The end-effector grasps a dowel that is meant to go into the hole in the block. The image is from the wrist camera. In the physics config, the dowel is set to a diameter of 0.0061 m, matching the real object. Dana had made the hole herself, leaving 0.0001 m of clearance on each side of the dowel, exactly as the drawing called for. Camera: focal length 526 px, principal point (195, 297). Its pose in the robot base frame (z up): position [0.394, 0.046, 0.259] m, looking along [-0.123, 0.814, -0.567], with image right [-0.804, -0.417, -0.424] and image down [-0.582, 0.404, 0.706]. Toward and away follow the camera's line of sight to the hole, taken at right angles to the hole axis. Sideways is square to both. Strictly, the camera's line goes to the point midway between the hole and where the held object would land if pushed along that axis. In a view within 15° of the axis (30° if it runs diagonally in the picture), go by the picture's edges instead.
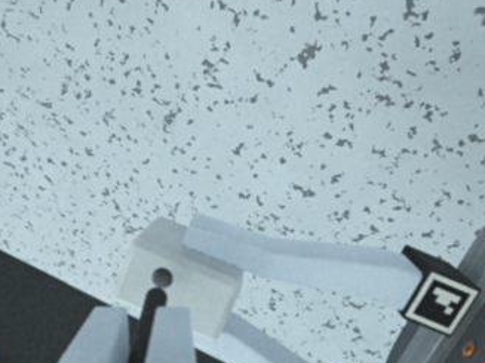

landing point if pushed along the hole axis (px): (162, 288)

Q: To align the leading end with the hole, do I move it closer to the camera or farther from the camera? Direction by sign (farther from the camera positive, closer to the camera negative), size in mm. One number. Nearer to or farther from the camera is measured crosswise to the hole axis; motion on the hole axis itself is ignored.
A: -3

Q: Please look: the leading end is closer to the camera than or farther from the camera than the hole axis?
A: farther

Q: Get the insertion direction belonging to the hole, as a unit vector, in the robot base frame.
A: [-0.02, 0.57, -0.82]
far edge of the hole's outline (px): (157, 286)
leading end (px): (156, 297)
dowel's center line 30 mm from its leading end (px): (145, 347)
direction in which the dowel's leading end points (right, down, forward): [0.01, -0.37, 0.93]
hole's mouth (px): (162, 278)

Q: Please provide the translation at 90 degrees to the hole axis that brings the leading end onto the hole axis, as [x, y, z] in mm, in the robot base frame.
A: [1.7, -2.1, -1.5]
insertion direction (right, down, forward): [0.13, -0.34, 0.93]

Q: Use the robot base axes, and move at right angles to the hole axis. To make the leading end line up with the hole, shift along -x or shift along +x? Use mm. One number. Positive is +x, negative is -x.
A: 2
